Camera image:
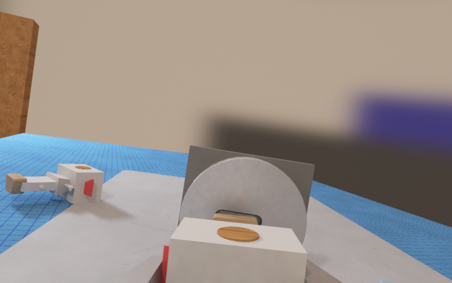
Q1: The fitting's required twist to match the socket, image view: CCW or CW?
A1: CW
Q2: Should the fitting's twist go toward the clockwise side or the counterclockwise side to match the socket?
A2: clockwise
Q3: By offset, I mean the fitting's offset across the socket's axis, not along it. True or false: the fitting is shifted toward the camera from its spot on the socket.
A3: True
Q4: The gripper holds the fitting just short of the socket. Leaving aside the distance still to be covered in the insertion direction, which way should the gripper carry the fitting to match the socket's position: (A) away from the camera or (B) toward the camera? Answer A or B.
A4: A
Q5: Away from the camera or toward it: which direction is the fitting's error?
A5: Toward the camera.
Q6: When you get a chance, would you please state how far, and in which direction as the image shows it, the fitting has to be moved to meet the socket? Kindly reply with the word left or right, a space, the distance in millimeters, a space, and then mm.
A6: right 1.4 mm
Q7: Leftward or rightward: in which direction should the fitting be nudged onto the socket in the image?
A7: Rightward
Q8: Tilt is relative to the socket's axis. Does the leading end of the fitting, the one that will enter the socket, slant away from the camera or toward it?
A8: away
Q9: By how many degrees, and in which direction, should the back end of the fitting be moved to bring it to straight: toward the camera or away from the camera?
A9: 2°, away from the camera
